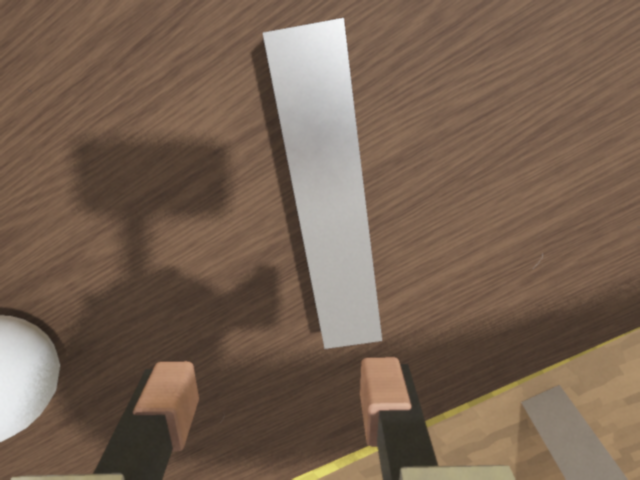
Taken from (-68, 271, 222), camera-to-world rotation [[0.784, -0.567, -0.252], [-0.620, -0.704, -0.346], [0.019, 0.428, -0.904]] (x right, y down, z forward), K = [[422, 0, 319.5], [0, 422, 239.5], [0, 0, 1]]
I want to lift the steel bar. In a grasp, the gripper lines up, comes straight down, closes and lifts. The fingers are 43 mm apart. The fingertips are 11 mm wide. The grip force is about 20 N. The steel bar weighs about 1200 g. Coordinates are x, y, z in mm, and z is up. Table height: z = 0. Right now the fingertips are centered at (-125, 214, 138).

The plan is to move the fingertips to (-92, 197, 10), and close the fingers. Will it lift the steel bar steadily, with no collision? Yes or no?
No
